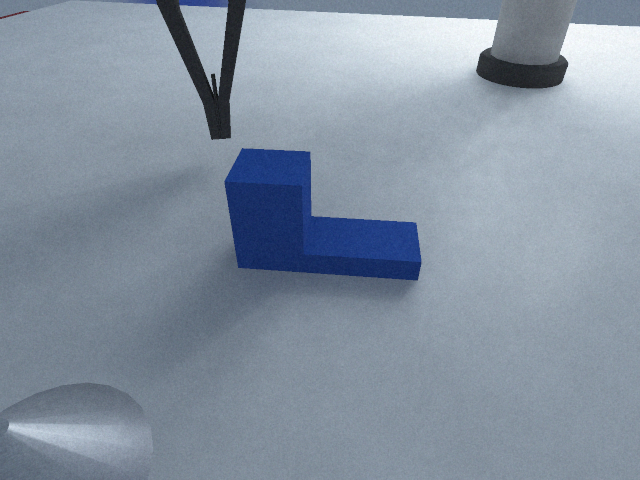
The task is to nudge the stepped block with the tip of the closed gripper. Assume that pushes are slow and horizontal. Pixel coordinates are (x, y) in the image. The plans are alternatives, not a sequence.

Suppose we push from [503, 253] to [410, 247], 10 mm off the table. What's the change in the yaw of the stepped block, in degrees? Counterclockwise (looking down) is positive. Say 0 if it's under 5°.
0

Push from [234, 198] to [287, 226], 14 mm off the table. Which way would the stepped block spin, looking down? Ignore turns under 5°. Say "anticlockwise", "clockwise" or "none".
anticlockwise

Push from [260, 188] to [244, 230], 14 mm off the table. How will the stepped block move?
It slides, and turns counterclockwise by about 30° (seen from above).
